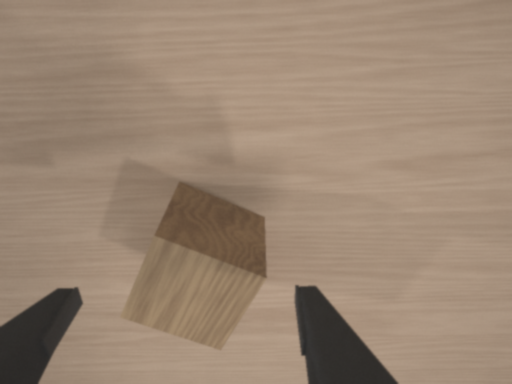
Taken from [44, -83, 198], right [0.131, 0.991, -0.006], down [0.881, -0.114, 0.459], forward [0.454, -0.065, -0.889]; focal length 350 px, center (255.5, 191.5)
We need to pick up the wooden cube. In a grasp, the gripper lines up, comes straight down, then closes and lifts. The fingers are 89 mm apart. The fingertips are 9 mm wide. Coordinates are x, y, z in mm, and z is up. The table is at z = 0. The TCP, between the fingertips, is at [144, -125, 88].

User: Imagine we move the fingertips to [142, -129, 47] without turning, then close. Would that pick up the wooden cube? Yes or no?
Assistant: No

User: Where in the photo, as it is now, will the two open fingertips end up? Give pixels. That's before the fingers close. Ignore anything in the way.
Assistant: [108, 235] and [279, 234]

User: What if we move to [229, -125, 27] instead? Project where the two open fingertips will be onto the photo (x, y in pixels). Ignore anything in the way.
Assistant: [166, 323] and [296, 322]

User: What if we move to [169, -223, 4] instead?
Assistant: [11, 247] and [141, 246]
